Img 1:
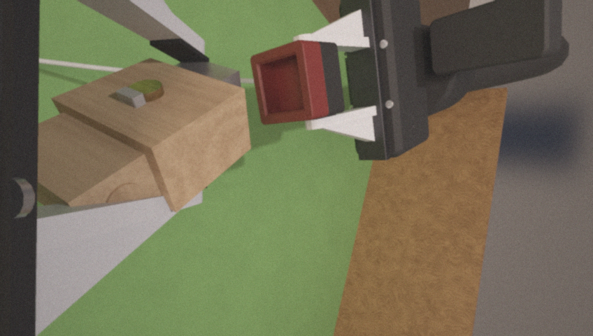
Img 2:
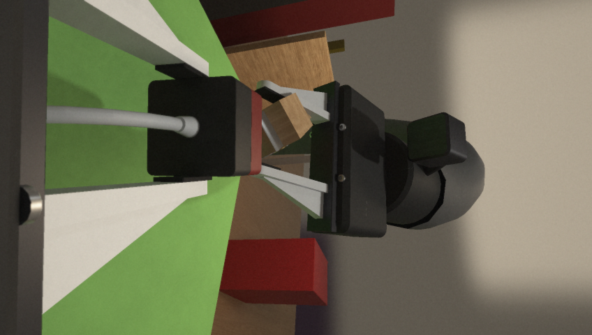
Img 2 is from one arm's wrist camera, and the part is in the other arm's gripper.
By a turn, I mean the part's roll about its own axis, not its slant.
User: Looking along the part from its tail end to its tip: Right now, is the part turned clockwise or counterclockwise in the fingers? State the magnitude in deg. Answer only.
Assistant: 24 degrees clockwise
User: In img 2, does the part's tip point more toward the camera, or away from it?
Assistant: Toward
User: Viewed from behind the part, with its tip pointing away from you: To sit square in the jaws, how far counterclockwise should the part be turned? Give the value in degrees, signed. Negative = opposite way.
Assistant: 24
